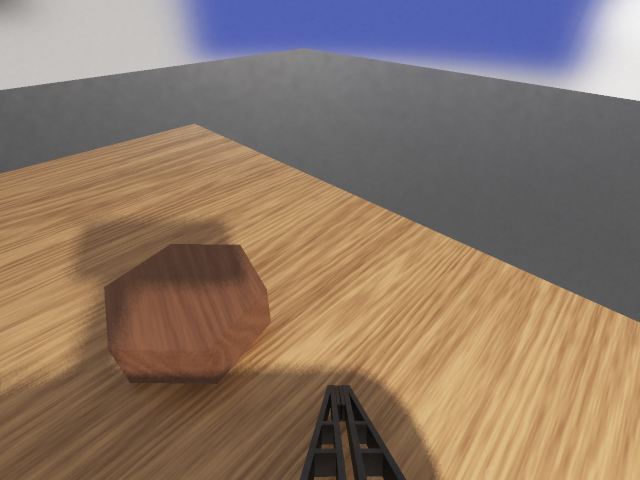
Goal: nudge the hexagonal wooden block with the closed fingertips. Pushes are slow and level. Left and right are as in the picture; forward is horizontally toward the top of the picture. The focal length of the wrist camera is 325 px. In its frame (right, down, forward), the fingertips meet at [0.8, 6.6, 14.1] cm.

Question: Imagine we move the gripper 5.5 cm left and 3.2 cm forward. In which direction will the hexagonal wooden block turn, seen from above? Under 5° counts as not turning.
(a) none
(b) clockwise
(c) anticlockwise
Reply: a

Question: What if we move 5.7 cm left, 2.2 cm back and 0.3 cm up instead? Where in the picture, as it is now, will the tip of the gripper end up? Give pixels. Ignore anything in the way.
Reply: [189, 445]

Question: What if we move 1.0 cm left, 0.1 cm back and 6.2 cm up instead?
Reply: [314, 296]
